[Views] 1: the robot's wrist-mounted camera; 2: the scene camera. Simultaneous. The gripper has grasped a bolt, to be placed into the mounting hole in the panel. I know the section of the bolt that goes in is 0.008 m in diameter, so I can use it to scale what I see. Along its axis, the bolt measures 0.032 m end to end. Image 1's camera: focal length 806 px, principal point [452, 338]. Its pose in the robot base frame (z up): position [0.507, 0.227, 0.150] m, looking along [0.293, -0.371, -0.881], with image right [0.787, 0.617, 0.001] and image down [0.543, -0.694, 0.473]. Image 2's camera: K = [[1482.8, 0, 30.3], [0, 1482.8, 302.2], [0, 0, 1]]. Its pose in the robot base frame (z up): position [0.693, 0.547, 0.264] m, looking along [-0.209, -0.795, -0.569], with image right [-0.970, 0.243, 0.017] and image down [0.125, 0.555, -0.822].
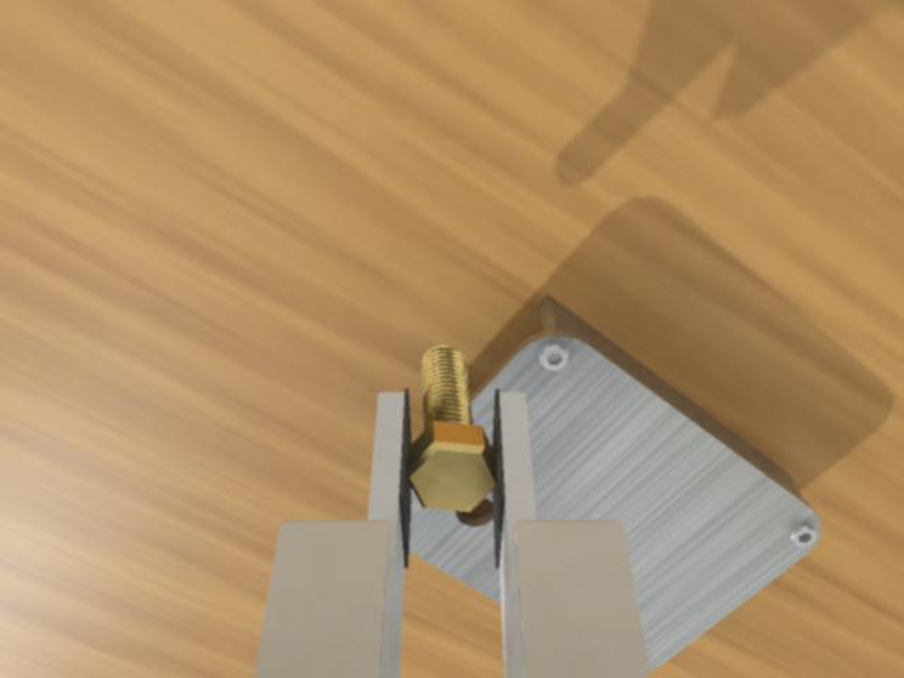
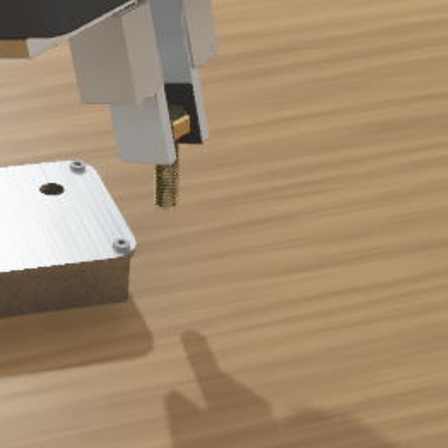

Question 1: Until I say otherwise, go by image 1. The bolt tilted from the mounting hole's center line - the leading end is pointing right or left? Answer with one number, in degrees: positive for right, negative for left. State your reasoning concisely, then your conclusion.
Leading end at [443, 362]
30 mm back along its center line: [452, 472]
If it were straight, that would be at [442, 465]
The difference has a component of 10.3 px right
At about 6.85 px/mm, that's 10.3 / 6.85 = 1.5 mm
Its tail end leans asin(1.5 / 30) = 3° that way, so its leading end points left
=> -3
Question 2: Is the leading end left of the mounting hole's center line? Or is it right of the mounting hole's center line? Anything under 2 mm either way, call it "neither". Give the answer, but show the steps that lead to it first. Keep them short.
Leading end at [443, 362], mounting hole at [475, 511]
Gap along the axis ≈ 6.9 mm
Pushed straight in, it lands at [443, 344]
Its miss has a component of 28.0 px left
Scale that way ≈ 5.06 px/mm
Offset = 28.0 / 5.06 = 5.5 mm
=> Left
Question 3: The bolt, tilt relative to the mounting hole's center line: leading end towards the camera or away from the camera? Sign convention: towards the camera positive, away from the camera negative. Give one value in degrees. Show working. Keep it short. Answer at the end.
Leading end at [443, 362]
30 mm back along its center line: [452, 472]
If it were straight, that would be at [442, 465]
The difference has a component of 7.1 px away from the camera
At about 5.52 px/mm, that's 7.1 / 5.52 = 1.3 mm
Its tail end leans asin(1.3 / 30) = 2° that way, so its leading end points towards the camera
=> 2
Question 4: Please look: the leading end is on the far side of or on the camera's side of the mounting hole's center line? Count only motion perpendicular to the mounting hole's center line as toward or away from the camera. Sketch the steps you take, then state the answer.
Image 1: leading end at [443, 362], mounting hole at [475, 511]
Image 2: leading end at [165, 203], mounting hole at [51, 189]
Let g be the gap along the axis, d the offset away from image 1's camera, and s the offset to the right in image 1
s ≈ -5.5 mm
In image 1 it looks -26.1 mm out along the axis: 0.65 g + 0.76 d + 0.02 s = -26.1
In image 2 it looks 35.8 mm across the axis (right is positive): -0.82 d - 0.58 s = 35.8
Solving: g = 6.5 mm, d = -39.8 mm
=> Camera's side
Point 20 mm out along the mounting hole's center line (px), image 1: [477, 581]
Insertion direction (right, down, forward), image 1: [0.00, -0.47, 0.88]
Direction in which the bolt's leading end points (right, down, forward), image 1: [-0.05, -0.51, 0.86]
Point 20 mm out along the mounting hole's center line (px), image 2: [53, 135]
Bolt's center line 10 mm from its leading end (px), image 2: [166, 175]
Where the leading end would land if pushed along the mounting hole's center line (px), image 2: [164, 222]
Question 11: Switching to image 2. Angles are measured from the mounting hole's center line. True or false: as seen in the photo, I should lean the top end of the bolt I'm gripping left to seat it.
False
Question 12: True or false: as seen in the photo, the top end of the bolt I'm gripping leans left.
True
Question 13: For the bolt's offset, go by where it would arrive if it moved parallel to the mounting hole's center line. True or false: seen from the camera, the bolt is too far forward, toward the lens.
True
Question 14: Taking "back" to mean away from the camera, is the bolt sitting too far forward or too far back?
too far forward
